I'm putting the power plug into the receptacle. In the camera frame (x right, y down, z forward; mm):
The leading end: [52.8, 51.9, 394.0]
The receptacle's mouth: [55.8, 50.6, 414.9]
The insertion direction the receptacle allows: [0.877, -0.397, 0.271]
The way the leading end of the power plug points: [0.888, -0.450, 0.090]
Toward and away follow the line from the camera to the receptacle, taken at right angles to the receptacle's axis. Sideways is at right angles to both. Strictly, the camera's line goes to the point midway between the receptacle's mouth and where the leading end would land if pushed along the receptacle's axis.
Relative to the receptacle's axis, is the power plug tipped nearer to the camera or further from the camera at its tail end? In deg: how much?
11° further
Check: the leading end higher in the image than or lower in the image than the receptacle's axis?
lower
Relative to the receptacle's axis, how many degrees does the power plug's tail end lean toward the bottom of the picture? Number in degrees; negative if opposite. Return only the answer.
1
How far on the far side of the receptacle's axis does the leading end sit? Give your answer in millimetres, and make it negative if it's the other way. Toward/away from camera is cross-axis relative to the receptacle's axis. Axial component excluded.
-18.9
